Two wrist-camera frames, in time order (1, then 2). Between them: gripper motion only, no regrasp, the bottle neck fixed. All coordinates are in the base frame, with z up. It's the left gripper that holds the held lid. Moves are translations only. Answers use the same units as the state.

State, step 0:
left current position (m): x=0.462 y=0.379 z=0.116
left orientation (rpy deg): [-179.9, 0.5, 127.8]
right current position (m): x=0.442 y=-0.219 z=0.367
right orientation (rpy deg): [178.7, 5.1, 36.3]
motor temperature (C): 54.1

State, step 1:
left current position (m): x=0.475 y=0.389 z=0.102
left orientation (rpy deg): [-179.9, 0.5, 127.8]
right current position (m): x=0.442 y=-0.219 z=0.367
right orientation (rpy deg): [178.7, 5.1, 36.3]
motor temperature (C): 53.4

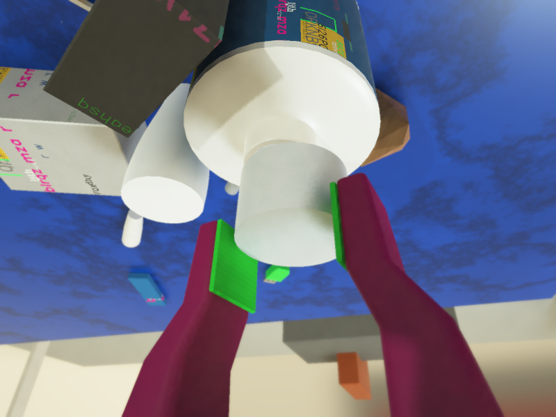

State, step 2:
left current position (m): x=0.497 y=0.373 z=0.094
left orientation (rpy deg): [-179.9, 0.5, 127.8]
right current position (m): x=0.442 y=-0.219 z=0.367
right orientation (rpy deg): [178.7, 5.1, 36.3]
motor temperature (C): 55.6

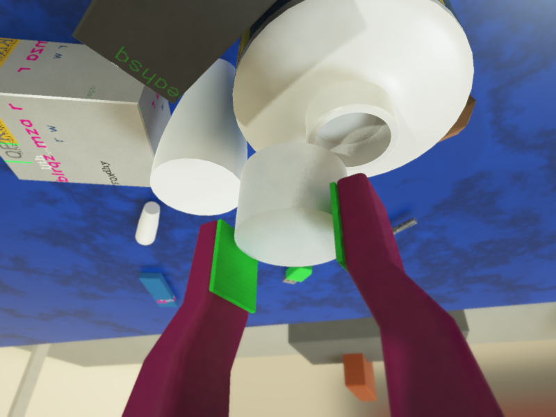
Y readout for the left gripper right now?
0.373
